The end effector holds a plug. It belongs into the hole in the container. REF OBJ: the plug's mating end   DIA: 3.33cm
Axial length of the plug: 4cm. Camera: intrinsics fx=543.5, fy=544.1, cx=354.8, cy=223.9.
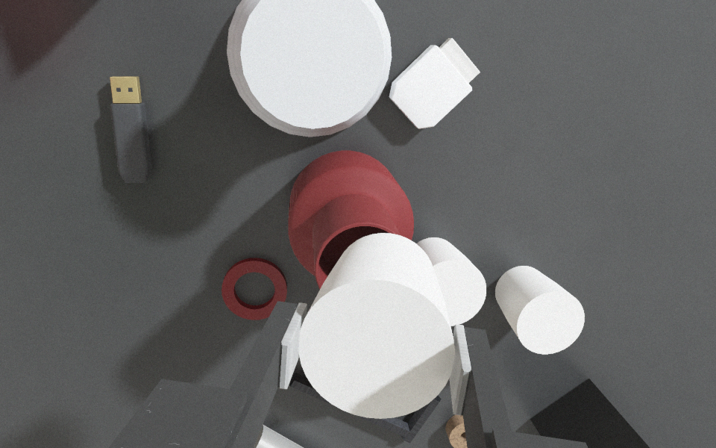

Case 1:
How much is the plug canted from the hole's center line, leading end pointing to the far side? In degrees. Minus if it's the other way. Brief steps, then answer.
Leading end at (384, 280)
30 mm back along its center line: (378, 329)
If it were straight, that would be at (402, 330)
The difference has a component of 7.0 px to the near side
At about 3.63 px/mm, that's 7.0 / 3.63 = 1.9 mm
Its rear end leans asin(1.9 / 30) = 4° that way, so its leading end points to the far side
=> 4
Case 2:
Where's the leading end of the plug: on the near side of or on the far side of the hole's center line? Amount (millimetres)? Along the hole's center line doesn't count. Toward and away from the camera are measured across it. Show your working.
Leading end at (384, 280), hole at (363, 269)
Gap along the axis ≈ 42.0 mm
Pushed straight in, it lands at (367, 234)
Its miss has a component of 31.6 px to the near side
Scale that way ≈ 2.5 px/mm
Offset = 31.6 / 2.5 = 12.6 mm
=> Near side, 12.6 mm
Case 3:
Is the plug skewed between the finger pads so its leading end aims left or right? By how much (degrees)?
0 degrees
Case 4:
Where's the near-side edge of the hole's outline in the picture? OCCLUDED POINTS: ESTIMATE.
(350, 228)
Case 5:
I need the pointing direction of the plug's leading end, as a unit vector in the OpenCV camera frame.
[0.10, -0.30, 0.95]
